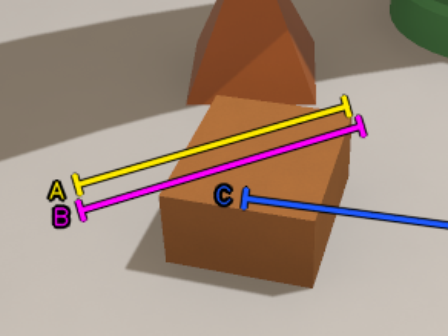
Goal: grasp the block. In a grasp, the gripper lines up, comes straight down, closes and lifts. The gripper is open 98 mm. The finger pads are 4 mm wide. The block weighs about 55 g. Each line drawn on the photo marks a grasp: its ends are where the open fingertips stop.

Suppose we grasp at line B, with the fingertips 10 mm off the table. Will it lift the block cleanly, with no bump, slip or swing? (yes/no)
no
